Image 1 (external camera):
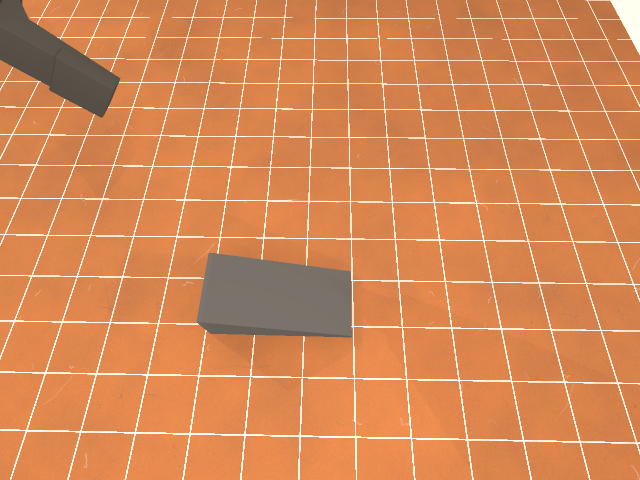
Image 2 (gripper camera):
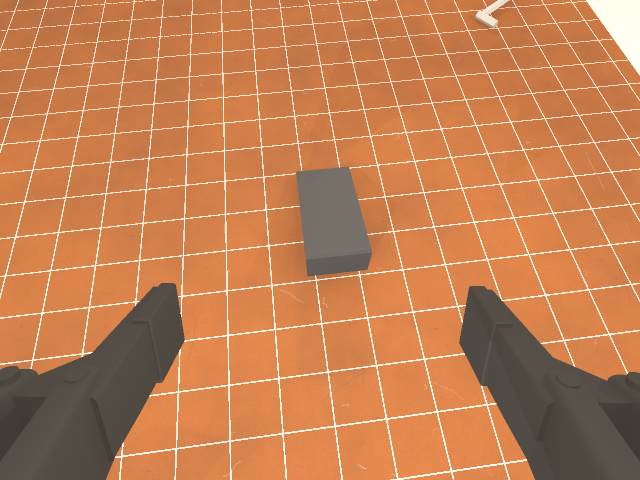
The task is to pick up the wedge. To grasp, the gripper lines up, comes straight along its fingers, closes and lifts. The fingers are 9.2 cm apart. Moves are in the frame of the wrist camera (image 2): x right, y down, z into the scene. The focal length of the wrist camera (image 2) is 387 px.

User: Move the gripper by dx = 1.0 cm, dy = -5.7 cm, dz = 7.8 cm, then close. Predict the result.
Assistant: The fingers miss it, and close on air.
